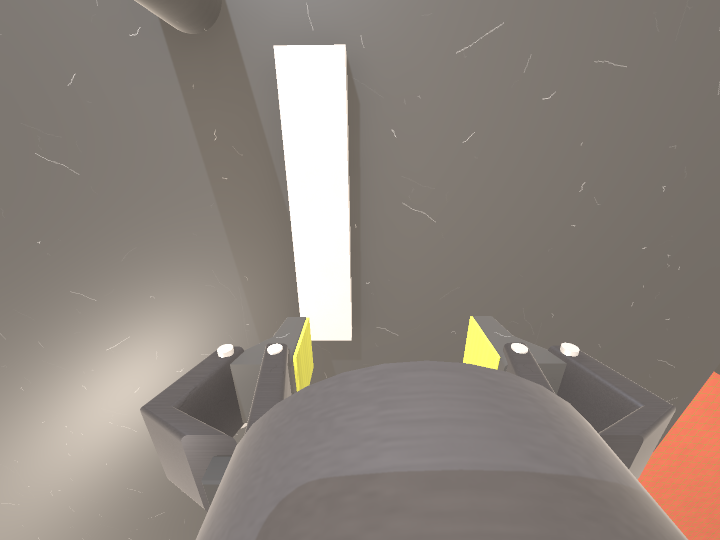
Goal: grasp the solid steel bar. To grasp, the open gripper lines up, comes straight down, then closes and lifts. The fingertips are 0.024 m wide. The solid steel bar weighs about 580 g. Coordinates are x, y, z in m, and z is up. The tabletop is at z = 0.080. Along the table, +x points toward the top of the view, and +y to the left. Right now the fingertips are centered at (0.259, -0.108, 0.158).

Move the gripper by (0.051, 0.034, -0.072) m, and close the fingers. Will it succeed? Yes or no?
Yes

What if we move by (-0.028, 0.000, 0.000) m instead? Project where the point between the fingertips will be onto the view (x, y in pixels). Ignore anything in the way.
(386, 395)

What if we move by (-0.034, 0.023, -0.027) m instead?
(338, 364)
